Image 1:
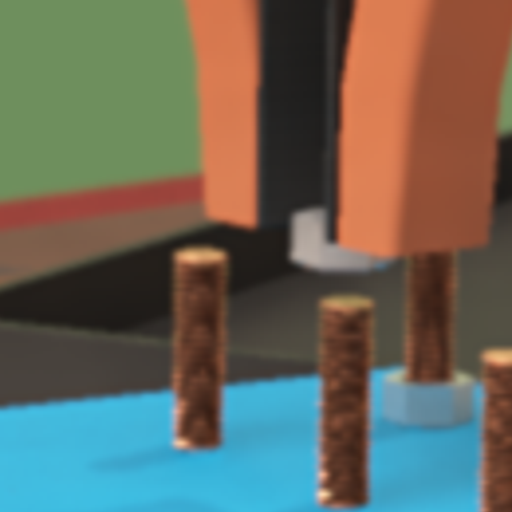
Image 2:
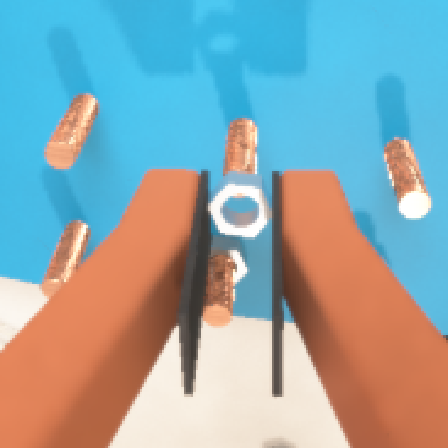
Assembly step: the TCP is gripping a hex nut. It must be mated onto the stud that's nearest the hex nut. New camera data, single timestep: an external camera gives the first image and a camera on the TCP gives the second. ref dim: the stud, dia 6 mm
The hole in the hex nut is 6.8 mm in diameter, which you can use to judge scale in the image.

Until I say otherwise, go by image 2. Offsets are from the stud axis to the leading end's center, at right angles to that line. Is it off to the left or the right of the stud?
right

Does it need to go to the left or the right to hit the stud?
left
